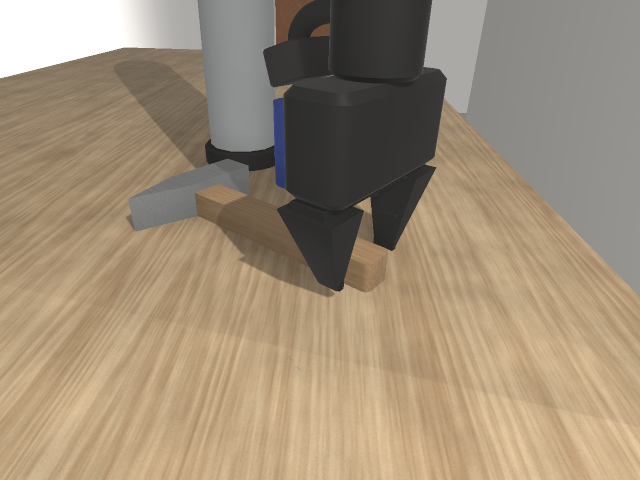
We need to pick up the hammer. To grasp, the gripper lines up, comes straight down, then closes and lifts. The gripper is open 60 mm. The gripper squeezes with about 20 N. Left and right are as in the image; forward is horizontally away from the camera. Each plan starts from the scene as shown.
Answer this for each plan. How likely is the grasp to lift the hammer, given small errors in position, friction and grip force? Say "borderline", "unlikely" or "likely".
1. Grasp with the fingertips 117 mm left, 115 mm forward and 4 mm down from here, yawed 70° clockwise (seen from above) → borderline
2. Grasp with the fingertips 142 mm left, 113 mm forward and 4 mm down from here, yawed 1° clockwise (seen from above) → unlikely
